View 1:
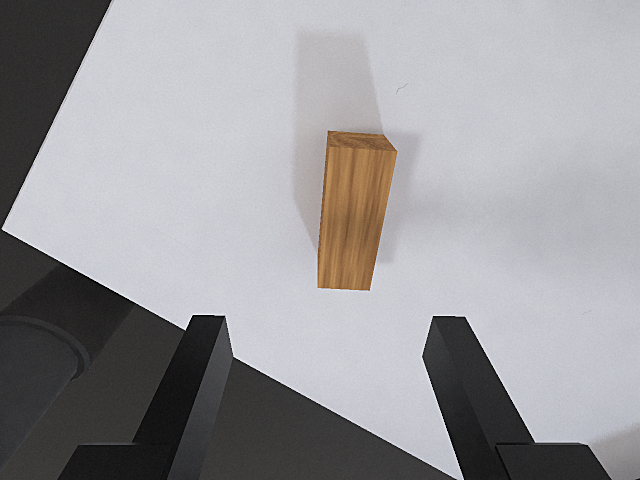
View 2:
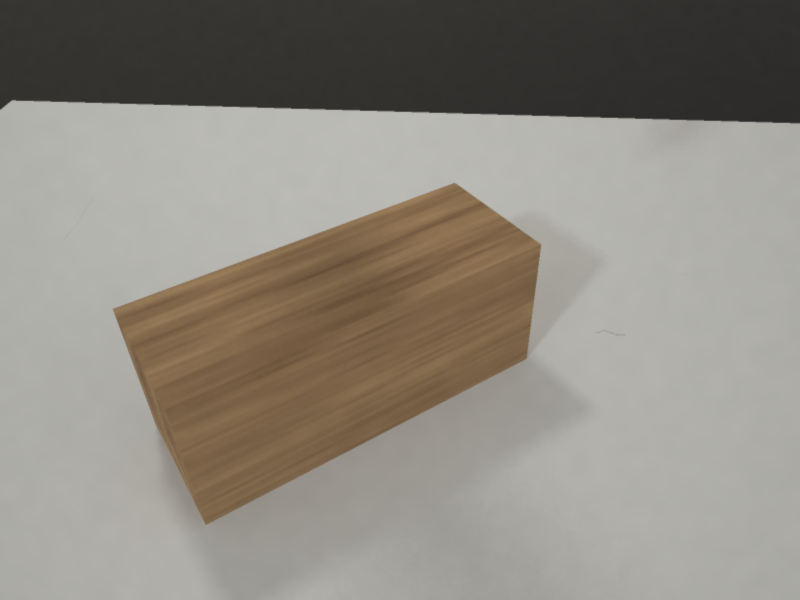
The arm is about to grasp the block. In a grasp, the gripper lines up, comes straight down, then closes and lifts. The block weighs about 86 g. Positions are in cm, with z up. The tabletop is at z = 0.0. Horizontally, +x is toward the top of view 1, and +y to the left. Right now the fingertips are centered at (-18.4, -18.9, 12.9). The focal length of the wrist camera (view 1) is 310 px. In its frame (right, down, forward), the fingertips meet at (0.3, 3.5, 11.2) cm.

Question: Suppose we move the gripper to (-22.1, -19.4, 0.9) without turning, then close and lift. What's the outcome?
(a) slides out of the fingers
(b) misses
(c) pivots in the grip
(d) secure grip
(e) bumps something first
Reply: d

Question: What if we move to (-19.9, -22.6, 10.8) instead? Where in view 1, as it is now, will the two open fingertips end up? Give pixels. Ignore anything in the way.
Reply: (328, 321) and (487, 322)

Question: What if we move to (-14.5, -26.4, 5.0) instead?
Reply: (402, 162) and (539, 163)

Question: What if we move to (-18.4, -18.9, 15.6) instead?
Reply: (207, 407) and (454, 407)

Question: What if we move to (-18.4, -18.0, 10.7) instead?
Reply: (220, 294) and (388, 294)

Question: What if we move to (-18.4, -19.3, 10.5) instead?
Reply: (253, 291) and (419, 291)

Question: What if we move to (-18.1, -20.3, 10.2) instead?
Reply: (275, 281) and (439, 282)
